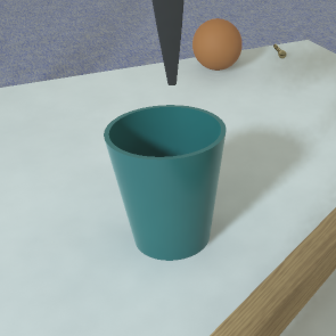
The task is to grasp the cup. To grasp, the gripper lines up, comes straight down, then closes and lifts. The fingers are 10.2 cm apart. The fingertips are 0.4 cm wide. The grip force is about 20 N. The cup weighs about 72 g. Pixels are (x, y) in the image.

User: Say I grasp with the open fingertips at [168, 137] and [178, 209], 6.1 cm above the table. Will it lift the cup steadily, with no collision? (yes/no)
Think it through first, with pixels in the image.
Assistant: Way in: clear.
The fingers overlap it by 3.2 cm from their tips.
Width at the pads: 8.3 cm
Once gripped, the pads press on it head-on.
Weight: about 72 g
Center of mass: [169, 189], 0.5 cm horizontally from the middle of where it's gripped
The pads can hold that.
Answer: yes
